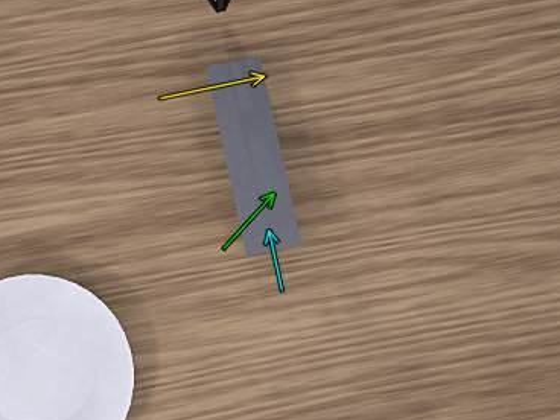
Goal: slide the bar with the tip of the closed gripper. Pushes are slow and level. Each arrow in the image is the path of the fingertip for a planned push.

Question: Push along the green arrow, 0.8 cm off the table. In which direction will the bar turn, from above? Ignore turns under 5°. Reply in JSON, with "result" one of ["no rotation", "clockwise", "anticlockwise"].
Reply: {"result": "anticlockwise"}
